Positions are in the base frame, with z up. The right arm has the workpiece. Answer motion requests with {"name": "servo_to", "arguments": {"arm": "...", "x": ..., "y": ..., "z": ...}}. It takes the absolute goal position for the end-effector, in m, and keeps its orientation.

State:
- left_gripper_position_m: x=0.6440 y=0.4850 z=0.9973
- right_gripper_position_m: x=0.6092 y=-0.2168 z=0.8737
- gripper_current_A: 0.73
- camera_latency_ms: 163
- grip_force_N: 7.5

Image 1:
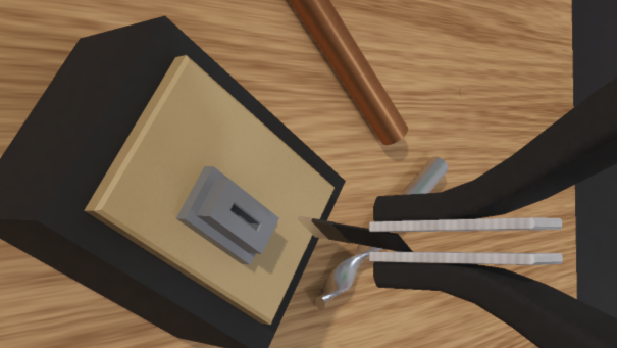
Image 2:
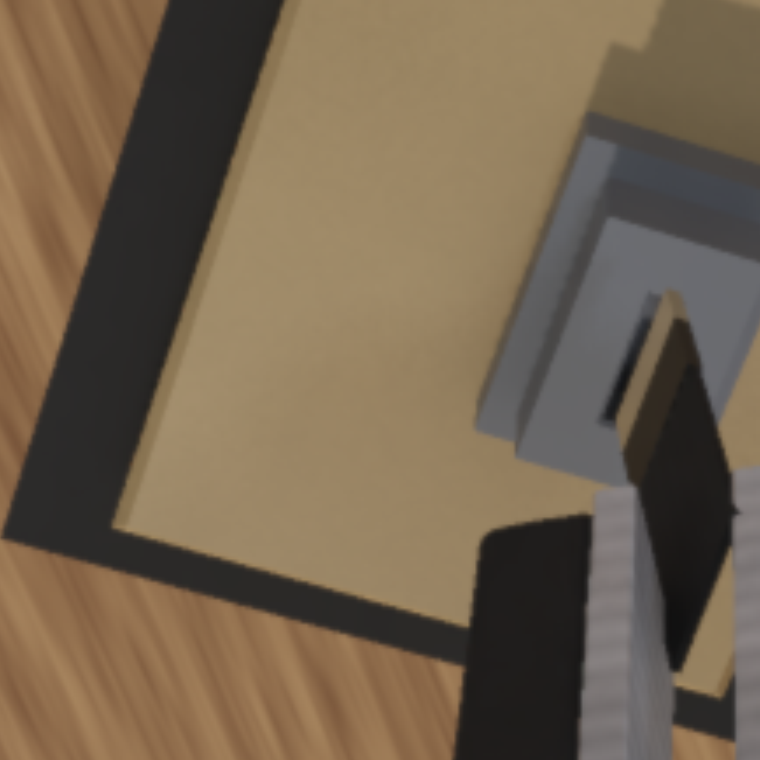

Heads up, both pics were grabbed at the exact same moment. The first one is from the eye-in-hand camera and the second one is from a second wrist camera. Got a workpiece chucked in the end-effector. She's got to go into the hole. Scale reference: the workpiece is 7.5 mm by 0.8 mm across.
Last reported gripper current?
0.73 A
